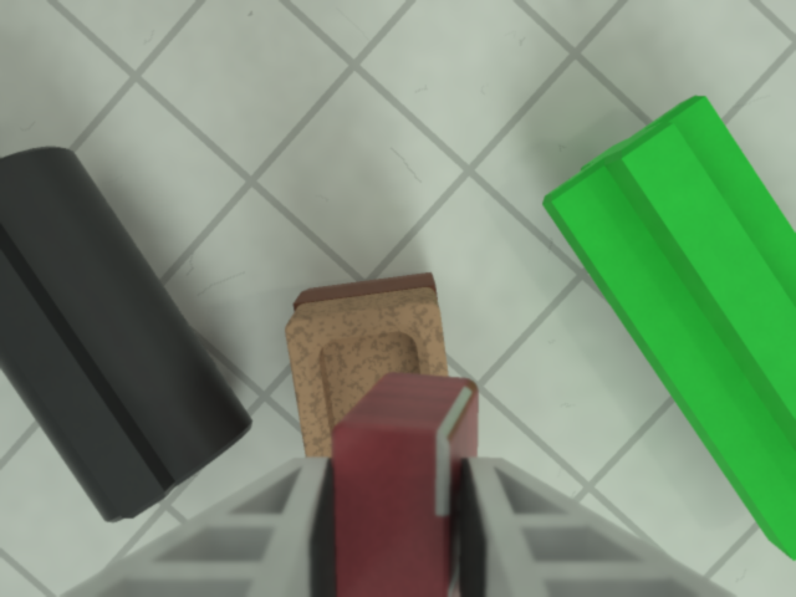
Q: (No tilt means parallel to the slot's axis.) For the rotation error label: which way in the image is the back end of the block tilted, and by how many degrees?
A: Left, 15°
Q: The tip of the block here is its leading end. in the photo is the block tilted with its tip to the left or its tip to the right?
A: right
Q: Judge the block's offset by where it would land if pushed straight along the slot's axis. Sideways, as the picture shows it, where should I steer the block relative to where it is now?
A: Further left
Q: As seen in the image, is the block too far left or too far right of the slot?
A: Too far right
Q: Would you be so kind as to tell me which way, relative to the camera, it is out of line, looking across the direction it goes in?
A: Toward the camera
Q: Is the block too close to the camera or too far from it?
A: Too close
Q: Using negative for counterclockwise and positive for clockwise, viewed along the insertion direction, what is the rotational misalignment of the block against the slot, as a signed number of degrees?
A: +8°
